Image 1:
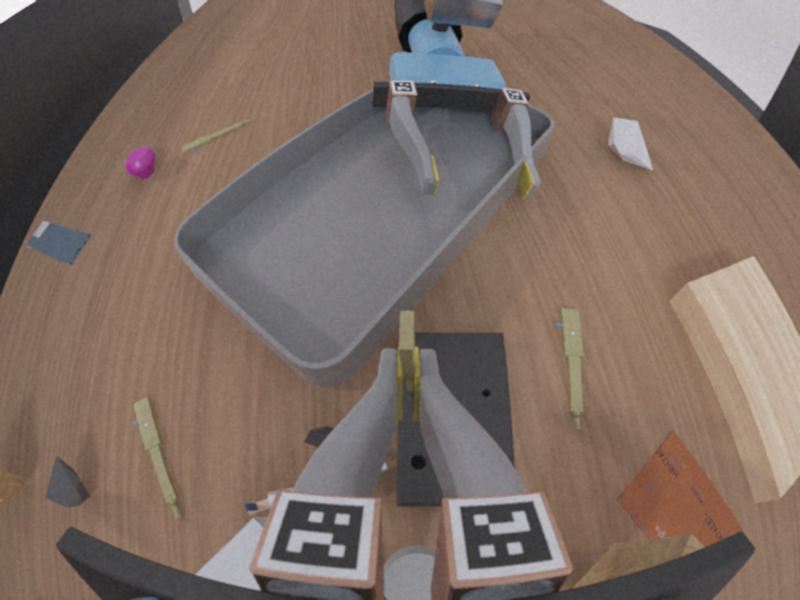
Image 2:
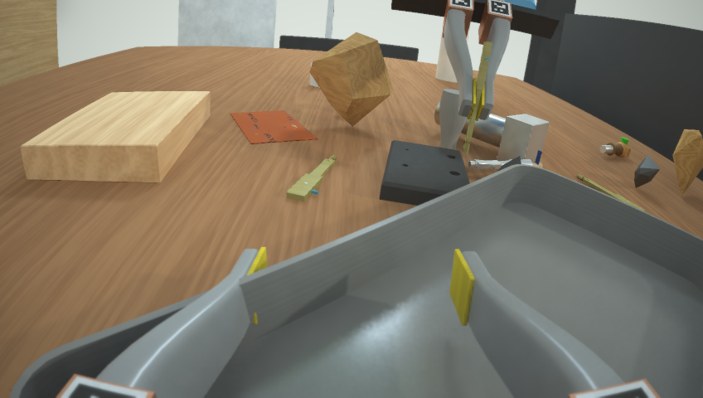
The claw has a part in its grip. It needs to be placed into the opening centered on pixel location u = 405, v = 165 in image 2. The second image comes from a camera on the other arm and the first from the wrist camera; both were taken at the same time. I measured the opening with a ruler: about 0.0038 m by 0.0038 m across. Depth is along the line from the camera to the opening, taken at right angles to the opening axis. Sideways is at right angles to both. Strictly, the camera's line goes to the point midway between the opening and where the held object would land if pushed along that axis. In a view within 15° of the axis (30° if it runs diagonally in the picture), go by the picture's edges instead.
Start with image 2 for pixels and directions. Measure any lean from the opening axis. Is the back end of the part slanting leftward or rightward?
It slants rightward.

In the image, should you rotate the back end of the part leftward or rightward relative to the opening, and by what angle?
Leftward, 2°

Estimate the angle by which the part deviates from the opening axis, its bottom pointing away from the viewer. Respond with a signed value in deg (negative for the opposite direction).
-5

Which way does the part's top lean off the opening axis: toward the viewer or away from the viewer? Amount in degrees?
5 degrees away
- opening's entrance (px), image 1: [486, 392]
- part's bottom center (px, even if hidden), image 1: [410, 386]
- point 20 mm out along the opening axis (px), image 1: [496, 379]
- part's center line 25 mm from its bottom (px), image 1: [409, 371]
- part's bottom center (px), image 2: [465, 152]
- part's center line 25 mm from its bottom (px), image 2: [474, 111]
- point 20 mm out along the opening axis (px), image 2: [410, 133]
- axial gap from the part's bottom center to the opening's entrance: 14 mm
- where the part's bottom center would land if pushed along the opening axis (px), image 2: [460, 173]
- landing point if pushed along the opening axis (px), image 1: [410, 395]

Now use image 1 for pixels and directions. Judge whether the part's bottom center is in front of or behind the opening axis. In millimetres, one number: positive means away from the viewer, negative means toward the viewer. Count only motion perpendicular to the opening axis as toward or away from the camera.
-15

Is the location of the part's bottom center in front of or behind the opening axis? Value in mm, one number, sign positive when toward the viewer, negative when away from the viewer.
15

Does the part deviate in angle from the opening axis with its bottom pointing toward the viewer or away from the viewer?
away

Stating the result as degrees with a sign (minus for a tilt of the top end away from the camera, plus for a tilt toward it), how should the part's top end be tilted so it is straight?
-6°
